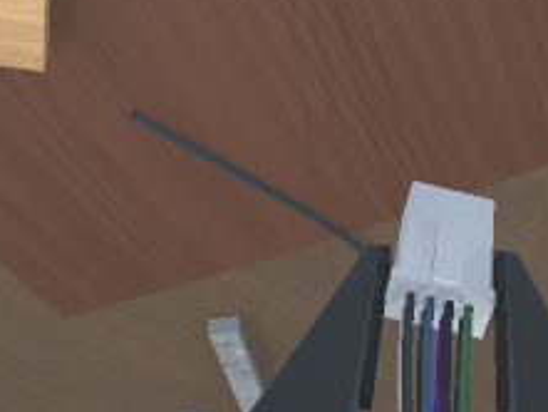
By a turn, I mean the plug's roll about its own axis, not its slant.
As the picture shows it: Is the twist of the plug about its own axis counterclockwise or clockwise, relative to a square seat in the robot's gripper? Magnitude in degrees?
12 deg clockwise
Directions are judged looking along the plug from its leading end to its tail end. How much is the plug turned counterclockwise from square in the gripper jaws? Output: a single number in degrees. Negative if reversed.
+12
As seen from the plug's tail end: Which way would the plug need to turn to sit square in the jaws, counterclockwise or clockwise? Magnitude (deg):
12 deg counterclockwise
